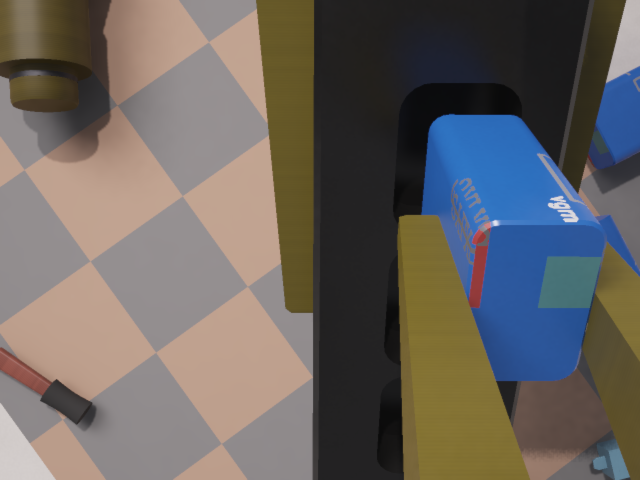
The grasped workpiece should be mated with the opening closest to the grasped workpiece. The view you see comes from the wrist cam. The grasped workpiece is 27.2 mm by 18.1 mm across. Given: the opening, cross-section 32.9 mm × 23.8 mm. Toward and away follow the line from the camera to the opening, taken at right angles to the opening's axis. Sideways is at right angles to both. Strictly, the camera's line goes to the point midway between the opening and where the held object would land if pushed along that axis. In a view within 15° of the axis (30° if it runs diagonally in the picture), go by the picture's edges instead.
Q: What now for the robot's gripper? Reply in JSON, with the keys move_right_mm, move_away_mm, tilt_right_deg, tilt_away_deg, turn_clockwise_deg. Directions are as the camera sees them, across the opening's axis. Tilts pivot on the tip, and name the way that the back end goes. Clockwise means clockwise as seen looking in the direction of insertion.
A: {"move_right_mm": -1.3, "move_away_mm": -1.6, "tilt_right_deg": 0, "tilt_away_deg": 0, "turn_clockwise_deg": 0}
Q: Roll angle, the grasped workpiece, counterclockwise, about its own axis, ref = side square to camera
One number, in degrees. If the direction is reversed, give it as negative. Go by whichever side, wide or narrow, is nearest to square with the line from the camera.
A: -28.0
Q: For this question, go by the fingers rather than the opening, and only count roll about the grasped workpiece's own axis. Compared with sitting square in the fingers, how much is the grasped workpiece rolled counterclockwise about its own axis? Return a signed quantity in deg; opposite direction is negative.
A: 0.0
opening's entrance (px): [455, 163]
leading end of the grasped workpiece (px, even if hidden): [470, 181]
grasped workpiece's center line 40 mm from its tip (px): [524, 298]
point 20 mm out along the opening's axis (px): [474, 209]
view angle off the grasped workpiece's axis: 27.2°
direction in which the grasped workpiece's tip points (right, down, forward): [0.00, -0.49, 0.87]
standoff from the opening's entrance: 6.9 mm
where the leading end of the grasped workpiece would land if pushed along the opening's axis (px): [464, 167]
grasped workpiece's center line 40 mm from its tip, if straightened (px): [523, 300]
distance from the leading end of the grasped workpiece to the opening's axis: 2.1 mm
